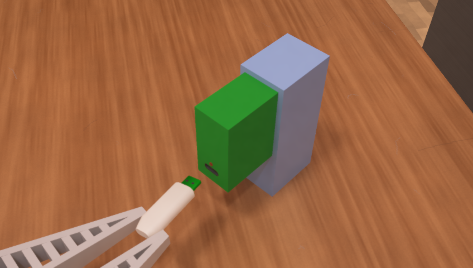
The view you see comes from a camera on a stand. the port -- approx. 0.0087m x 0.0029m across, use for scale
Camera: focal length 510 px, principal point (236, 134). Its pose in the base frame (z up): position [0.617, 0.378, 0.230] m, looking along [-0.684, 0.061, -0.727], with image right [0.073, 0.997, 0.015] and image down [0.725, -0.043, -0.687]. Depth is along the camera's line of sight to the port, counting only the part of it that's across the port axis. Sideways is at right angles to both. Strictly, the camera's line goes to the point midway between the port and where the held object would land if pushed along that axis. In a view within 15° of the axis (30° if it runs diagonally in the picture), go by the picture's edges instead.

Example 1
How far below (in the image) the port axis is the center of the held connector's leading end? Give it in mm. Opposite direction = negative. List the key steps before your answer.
Tip at (195, 179), port at (211, 169)
Gap along the axis ≈ 10.2 mm
Pushed straight in, it lands at (210, 166)
Its miss has a component of 2.8 px toward the top of the picture
Scale that way ≈ 2.1 px/mm
Offset = 2.8 / 2.1 = 1.3 mm
So: -1.3
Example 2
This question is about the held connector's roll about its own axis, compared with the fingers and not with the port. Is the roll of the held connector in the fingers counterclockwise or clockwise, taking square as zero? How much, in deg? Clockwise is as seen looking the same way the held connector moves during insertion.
9° counterclockwise
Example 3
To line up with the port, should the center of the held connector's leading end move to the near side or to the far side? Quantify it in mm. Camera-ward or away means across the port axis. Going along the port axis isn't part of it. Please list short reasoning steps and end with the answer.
Tip at (195, 179), port at (211, 169)
Gap along the axis ≈ 10.2 mm
Pushed straight in, it lands at (210, 166)
Its miss has a component of 1.0 px to the near side
Scale that way ≈ 0.92 px/mm
Offset = 1.0 / 0.92 = 1.1 mm
So: 1.1 mm to the far side
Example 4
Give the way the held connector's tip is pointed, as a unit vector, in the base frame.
[-0.77, 0.64, 0.02]
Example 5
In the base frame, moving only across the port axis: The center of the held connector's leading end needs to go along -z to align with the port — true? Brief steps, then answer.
Move toward the bottom of the picture ≈ 1.3 mm, along [0.63, 0.58, -0.51]
Move to the far side ≈ 1.1 mm, along [-0.38, -0.35, -0.86]
z: 1.3 × -0.51 + 1.1 × -0.86 = -1.6 mm
So: yes
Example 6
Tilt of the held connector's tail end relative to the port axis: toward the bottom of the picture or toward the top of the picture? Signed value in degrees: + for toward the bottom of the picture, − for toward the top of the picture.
+7
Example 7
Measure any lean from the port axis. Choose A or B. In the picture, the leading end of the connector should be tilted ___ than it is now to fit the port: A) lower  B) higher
A
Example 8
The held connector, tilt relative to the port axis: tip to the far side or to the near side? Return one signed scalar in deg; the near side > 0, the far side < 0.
-3
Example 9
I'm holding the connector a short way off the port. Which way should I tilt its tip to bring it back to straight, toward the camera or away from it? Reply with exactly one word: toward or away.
toward
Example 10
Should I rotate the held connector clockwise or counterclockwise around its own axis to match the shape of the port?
clockwise
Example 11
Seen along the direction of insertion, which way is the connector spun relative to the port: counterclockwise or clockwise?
It's spun counterclockwise.
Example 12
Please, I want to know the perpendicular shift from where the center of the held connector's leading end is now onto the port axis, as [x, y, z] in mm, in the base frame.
[0.4, 0.4, -1.6]
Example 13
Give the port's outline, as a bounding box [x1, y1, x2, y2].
[205, 163, 217, 175]
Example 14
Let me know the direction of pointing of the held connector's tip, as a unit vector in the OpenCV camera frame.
[0.58, -0.60, 0.55]
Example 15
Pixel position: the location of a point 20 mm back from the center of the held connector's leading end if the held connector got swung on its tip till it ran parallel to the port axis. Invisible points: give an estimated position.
(162, 204)
